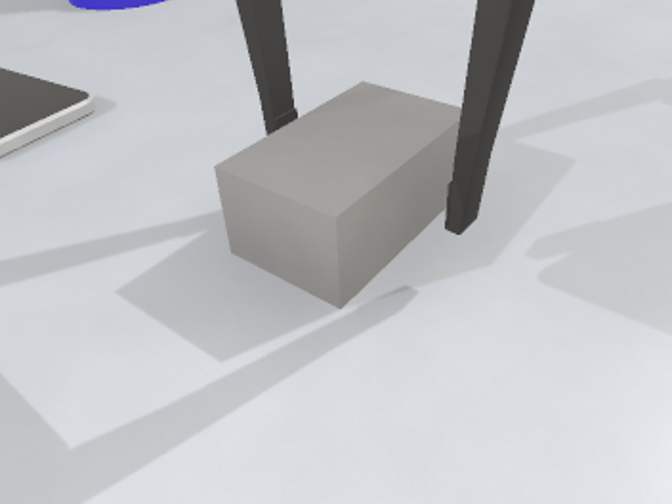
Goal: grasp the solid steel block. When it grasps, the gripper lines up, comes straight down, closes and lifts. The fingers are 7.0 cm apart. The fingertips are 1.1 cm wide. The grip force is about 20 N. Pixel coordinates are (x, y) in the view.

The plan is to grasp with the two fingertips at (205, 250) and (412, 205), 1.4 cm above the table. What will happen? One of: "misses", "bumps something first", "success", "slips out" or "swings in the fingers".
bumps something first
